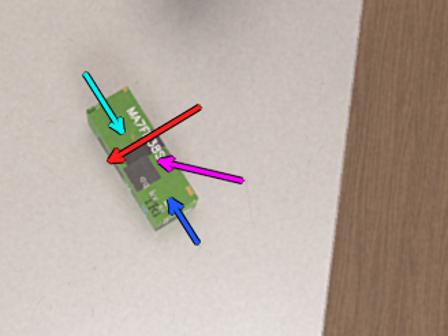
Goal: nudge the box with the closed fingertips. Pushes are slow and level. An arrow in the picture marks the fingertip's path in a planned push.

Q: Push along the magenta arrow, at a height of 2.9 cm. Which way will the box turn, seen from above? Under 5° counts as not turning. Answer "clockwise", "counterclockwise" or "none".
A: clockwise
